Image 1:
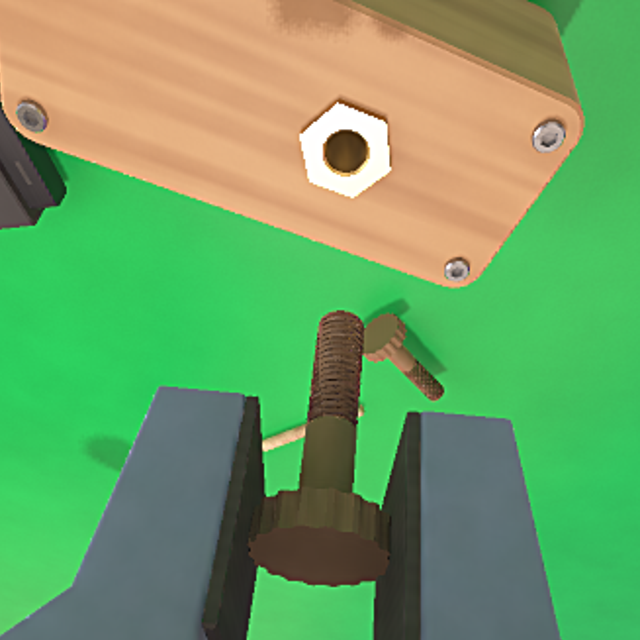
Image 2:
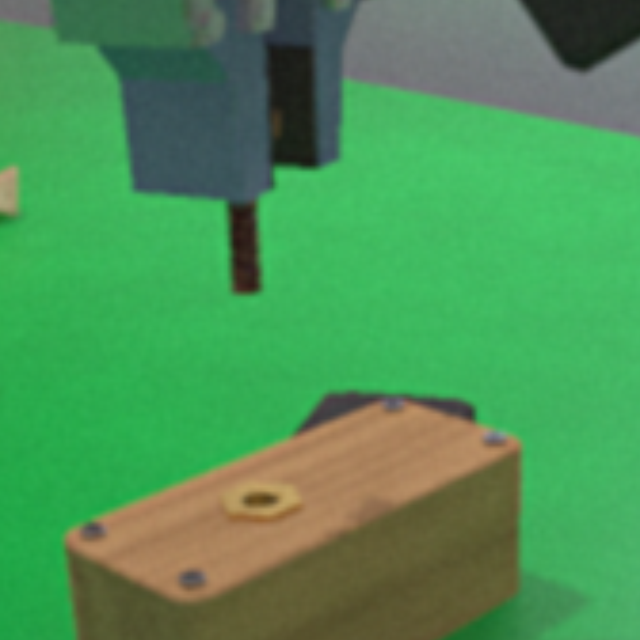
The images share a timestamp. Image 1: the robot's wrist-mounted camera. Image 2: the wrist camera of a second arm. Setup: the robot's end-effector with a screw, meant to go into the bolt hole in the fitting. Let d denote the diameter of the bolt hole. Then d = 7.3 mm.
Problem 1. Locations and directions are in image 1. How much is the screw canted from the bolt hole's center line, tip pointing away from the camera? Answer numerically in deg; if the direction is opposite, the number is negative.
-1
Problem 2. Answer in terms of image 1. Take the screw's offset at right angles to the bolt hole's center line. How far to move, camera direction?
0.9 mm away from the camera.
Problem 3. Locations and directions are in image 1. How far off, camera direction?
0.9 mm too close to the camera.
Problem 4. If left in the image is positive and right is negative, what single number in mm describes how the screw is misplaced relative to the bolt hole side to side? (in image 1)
-2.1 mm
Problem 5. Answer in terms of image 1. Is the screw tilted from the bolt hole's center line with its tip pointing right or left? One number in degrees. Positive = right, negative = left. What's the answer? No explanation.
0
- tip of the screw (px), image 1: (341, 326)
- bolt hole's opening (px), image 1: (345, 153)
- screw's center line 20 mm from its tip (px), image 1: (328, 457)
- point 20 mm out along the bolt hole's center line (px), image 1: (337, 227)
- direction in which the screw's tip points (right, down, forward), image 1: [0.10, -0.83, 0.55]
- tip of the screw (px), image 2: (246, 291)
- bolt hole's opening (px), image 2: (260, 498)
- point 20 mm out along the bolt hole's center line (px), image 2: (254, 399)
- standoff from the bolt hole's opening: 41.4 mm
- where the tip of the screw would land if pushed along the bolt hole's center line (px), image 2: (258, 503)
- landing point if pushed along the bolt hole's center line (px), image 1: (358, 149)
